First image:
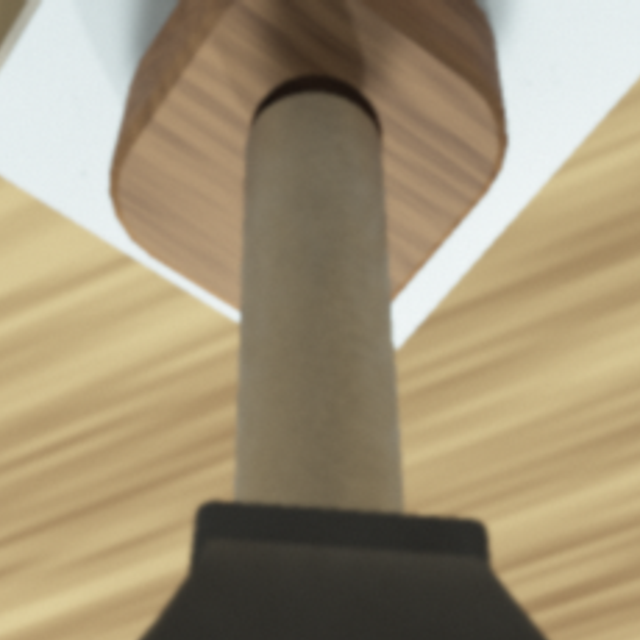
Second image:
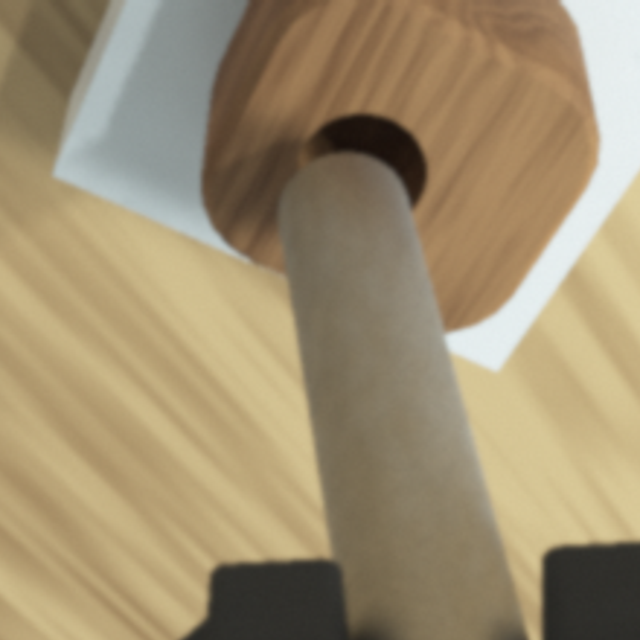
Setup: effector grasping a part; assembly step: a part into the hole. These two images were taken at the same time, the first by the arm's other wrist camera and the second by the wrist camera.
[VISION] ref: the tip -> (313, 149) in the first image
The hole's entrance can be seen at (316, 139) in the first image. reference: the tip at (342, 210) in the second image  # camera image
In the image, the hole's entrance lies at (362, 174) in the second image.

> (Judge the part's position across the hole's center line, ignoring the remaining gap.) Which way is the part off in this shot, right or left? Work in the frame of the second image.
It's off to the left.
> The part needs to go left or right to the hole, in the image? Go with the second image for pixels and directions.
Right
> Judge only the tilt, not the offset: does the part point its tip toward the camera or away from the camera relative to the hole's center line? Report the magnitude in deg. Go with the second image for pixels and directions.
3° away
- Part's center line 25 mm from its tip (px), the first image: (315, 299)
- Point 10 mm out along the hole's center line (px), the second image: (362, 222)
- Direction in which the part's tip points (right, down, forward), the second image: [-0.12, -0.69, 0.72]
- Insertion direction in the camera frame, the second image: [-0.01, -0.73, 0.69]
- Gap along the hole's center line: 7.0 mm
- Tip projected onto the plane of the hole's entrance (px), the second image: (342, 177)
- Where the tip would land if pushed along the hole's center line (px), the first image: (315, 119)
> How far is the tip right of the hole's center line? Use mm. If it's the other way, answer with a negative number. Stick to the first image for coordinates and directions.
-0.2
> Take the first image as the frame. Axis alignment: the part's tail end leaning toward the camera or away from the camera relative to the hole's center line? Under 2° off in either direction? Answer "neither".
Away
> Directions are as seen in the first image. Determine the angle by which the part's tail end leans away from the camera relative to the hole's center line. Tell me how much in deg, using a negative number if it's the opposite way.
+7
